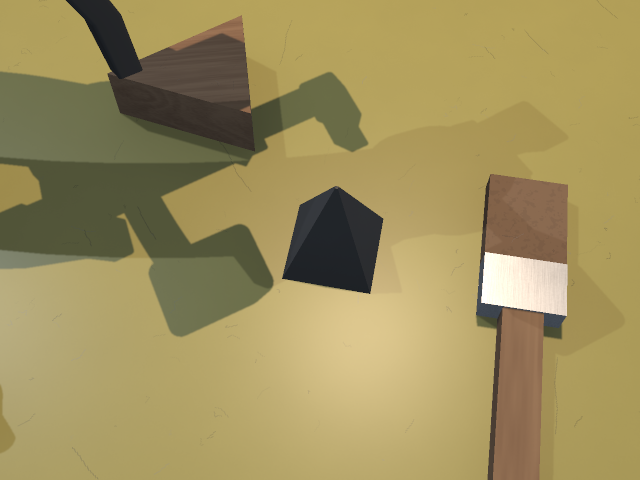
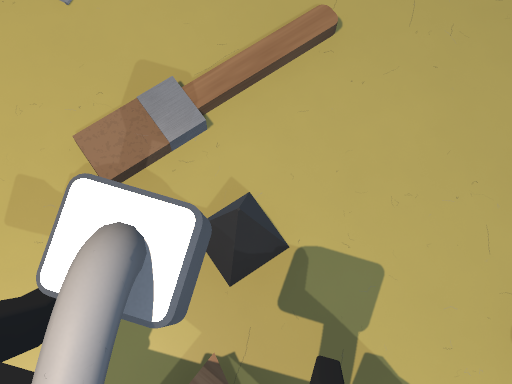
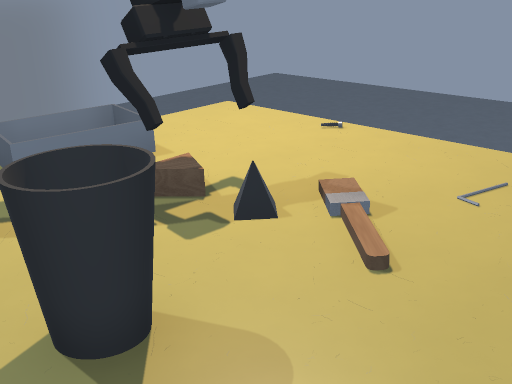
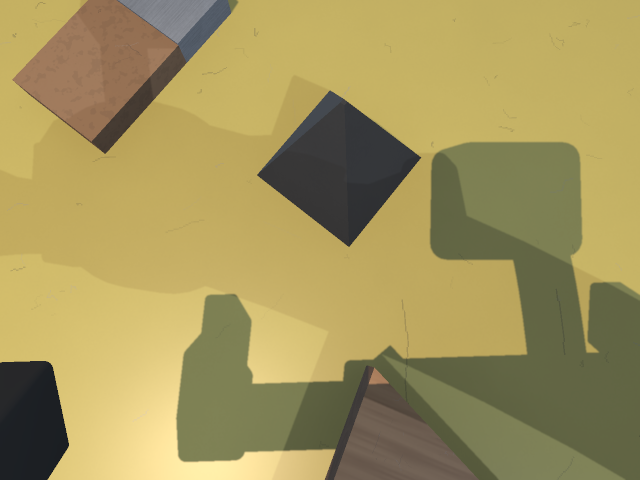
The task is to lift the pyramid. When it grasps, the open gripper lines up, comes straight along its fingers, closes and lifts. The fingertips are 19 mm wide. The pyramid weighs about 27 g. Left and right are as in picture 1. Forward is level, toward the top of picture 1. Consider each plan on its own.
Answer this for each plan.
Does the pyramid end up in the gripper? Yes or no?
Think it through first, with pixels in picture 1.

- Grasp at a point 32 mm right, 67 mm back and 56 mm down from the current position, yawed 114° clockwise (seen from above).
Open fingertips: [316, 128] and [342, 333]
Their height above the table: 28 mm
Way in: clear.
The fingers overlap it by 22 mm from their tips.
Width at the pads: 23 mm
Once gripped, the pads press on it about 25° from head-on.
Weight: about 27 g
Center of mass: [334, 233]
The pads can hold that.
Answer: Yes

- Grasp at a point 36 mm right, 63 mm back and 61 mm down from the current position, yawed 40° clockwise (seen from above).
Open fingertips: [221, 201] and [455, 238]
Their height above the table: 23 mm
Way in: clear.
The fingers overlap it by 20 mm from their tips.
Width at the pads: 25 mm
Once gripped, the pads press on it about 20° from head-on.
Weight: about 27 g
Center of mass: [334, 233]
The pads can hold that.
Answer: Yes
